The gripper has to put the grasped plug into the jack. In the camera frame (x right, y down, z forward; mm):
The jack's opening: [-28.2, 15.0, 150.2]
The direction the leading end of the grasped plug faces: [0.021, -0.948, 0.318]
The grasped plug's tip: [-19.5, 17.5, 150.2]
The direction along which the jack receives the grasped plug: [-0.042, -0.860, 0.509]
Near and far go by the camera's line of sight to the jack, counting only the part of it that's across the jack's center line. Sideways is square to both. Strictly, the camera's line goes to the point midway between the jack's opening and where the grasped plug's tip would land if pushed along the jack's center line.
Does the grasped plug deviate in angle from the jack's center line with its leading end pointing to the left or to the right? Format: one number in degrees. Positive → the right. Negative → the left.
2
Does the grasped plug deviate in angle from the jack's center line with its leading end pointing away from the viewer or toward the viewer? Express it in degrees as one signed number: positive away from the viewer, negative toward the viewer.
-13
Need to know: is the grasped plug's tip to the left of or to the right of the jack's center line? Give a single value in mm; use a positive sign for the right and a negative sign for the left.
8.6
